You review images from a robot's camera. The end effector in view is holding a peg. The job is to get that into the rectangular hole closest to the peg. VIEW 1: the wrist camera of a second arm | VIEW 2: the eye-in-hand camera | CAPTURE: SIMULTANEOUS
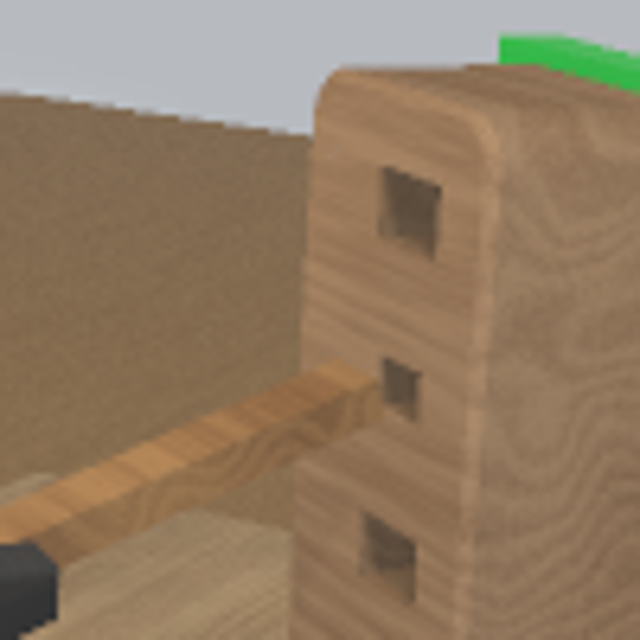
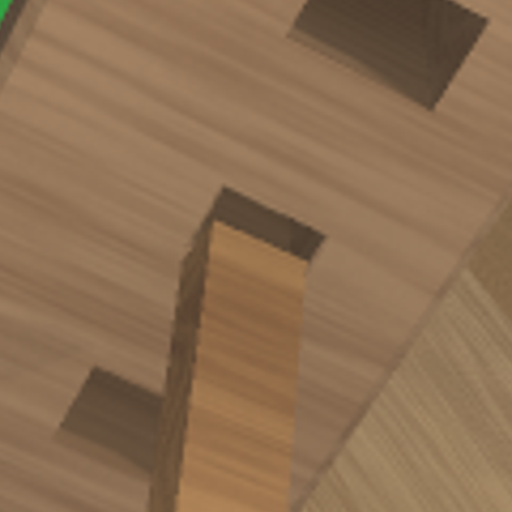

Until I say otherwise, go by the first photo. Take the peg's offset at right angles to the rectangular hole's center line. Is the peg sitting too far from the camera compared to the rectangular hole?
Yes
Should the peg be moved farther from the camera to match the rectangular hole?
No
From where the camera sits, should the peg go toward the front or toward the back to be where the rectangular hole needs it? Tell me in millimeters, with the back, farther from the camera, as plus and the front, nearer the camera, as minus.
-1 mm
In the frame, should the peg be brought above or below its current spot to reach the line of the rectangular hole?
Below
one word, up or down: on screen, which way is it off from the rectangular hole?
up
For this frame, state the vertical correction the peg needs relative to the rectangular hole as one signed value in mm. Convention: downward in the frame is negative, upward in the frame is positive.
-1 mm
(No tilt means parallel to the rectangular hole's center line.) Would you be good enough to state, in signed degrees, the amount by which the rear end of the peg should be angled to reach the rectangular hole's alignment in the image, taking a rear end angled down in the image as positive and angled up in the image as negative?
-15°
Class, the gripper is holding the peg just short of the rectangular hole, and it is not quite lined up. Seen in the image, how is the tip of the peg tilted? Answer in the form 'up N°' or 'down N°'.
up 15°
